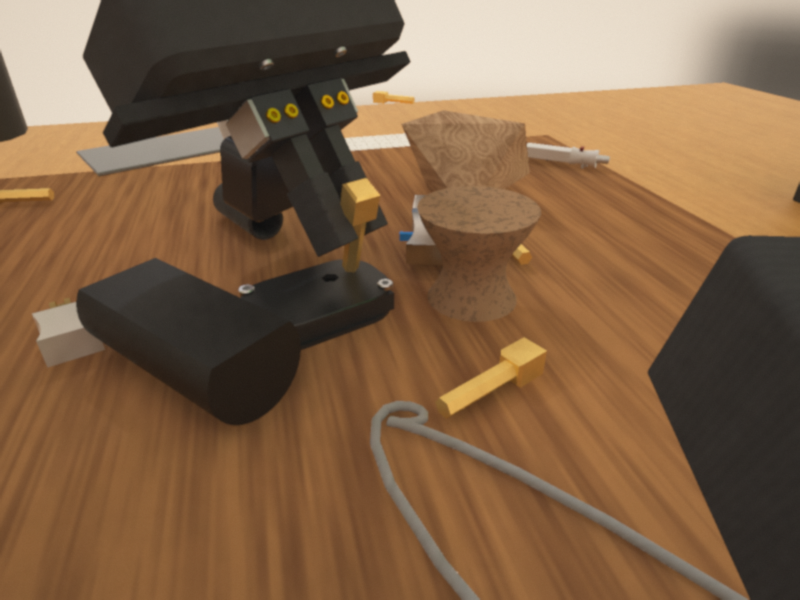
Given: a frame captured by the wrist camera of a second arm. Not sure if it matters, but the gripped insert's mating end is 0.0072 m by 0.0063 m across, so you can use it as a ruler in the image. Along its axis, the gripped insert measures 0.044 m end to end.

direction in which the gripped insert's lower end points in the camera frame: [-0.16, 0.60, 0.78]
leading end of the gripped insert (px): [350, 266]
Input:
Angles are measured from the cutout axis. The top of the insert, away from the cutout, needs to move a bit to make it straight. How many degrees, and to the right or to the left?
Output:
7° to the left
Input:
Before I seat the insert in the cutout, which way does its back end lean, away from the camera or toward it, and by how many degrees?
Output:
Toward the camera, by 22 degrees.
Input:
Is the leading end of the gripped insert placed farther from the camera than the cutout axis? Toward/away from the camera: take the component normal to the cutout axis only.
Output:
yes
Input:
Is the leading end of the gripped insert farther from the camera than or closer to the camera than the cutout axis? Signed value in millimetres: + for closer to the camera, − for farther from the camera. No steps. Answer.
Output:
-6.0
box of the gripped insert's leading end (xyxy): [342, 260, 358, 272]
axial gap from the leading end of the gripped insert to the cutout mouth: 1.5 mm
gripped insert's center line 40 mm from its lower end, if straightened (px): [344, 175]
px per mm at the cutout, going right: 2.4
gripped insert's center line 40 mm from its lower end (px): [360, 196]
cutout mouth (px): [330, 277]
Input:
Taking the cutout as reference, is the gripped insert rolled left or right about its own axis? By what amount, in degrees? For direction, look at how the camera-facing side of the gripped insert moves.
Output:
Hard to tell from this view: somewhere between 16° left and 12° right. A closer look or another angle would help.
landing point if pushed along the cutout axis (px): [350, 269]
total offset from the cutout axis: 10.6 mm
